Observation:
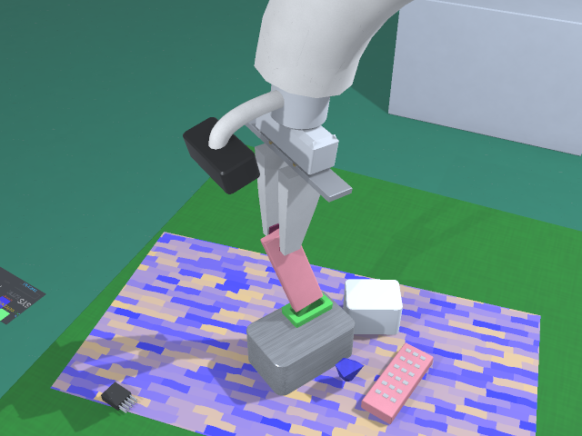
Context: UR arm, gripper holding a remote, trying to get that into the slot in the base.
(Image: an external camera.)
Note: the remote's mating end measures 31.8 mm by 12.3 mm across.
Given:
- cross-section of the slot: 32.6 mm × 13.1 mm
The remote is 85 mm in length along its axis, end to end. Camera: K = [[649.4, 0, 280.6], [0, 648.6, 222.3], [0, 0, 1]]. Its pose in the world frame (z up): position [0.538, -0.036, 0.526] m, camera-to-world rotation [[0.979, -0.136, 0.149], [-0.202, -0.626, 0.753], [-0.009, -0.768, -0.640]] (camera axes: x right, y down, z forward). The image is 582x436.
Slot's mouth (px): (307, 305)
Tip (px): (307, 301)
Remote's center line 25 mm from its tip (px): (298, 282)
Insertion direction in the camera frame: [0.01, 0.77, 0.64]
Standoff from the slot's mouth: 5.4 mm
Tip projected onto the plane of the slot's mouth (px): (307, 305)

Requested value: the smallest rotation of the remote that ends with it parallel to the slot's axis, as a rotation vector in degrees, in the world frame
[12, 18, 0]

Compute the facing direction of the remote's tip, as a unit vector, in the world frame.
[0.31, -0.20, -0.93]

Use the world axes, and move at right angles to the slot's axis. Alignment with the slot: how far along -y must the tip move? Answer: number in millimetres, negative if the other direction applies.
0.0

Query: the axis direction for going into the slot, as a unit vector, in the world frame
[0.00, 0.00, -1.00]

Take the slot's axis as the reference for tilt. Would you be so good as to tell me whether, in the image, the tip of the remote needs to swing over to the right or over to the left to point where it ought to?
It needs to swing 21° over to the left.

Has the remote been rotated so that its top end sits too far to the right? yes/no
no

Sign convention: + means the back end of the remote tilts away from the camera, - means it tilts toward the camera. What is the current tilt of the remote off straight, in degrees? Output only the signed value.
+7

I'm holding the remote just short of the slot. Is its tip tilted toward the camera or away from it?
Toward the camera.

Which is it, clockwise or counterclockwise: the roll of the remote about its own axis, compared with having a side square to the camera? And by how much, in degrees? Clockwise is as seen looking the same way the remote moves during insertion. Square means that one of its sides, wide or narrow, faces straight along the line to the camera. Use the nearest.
11° counterclockwise

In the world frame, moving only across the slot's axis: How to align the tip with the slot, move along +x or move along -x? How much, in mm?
0.0 mm

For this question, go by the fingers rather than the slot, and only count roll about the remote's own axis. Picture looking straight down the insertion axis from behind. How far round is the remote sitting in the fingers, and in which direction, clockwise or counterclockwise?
6° clockwise

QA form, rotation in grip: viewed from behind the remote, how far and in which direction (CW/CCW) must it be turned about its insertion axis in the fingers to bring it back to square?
6° CCW

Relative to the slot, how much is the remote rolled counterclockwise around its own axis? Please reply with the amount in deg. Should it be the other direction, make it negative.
-9

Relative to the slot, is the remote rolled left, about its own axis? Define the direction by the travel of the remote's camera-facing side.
Yes
